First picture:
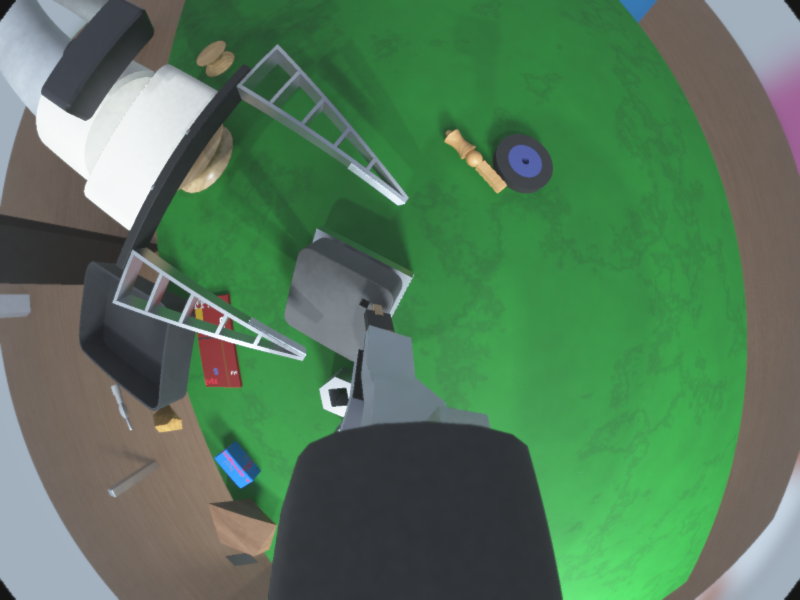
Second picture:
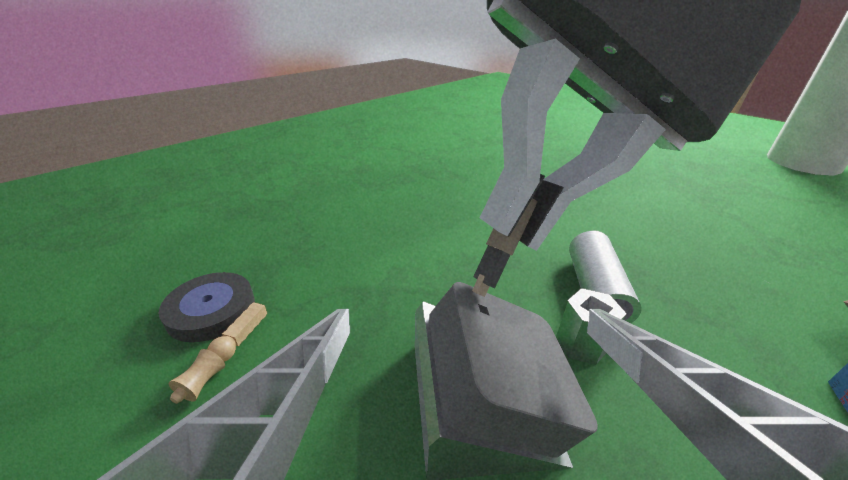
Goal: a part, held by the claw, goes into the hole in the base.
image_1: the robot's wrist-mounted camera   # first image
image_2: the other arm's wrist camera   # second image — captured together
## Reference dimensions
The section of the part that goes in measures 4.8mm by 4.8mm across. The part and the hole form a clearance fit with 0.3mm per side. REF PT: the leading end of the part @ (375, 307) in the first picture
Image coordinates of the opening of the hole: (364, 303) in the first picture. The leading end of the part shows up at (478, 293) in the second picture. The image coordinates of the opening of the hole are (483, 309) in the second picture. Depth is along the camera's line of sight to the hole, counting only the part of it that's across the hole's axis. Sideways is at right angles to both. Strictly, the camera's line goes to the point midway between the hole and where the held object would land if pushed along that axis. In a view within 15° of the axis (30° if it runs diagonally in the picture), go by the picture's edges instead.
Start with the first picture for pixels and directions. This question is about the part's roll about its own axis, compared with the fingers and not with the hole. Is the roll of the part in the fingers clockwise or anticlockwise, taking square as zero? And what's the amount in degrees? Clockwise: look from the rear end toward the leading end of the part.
Can't tell exactly from this view: probably between 14° clockwise and 15° anticlockwise. A closer look or another angle would help.
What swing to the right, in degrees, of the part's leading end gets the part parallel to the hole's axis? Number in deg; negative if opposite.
+27
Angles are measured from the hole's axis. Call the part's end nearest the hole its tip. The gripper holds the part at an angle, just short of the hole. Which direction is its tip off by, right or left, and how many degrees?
Left, 27 degrees
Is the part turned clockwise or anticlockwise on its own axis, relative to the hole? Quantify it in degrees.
Hard to tell from this view: probably between 4° clockwise and 24° anticlockwise. I'd look again from closer, or from another side.
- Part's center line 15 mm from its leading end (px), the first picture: (379, 325)
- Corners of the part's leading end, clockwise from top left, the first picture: (373, 303), (381, 305), (378, 311), (370, 309)
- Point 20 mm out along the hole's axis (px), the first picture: (351, 320)
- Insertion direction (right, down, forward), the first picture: [0.26, -0.46, 0.85]
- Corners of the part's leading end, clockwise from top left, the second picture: (472, 290), (479, 293), (484, 297), (476, 293)
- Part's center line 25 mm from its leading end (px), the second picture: (500, 246)
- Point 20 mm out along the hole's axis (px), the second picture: (510, 280)
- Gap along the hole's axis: 0.20 cm
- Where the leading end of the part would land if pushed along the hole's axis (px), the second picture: (475, 296)
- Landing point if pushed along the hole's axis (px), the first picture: (377, 305)
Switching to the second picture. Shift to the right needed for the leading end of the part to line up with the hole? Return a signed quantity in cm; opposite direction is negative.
+0.67
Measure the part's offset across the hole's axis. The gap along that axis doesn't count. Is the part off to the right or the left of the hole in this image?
The left
